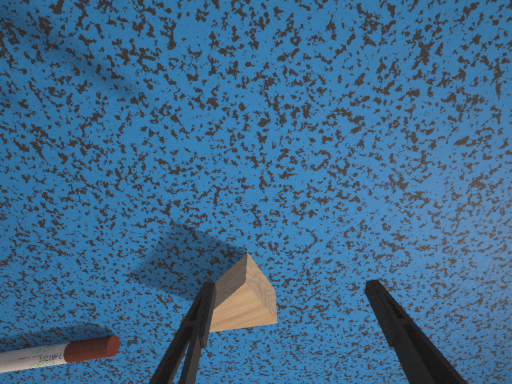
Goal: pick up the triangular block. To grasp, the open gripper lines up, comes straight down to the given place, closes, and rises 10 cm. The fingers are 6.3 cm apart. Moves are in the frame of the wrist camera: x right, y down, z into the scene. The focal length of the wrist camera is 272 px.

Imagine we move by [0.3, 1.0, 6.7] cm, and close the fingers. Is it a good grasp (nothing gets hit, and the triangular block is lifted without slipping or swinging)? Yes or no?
No

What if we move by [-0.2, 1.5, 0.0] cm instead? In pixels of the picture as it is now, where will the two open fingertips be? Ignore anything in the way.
[210, 323] and [359, 321]

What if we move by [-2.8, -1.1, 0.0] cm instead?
[151, 261] and [299, 259]

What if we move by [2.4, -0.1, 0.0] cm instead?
[271, 284] and [421, 282]

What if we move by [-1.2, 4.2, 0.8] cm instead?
[191, 372] and [330, 371]

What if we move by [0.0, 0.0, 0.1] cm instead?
[216, 287] and [364, 285]

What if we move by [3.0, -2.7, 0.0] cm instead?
[286, 225] and [437, 222]
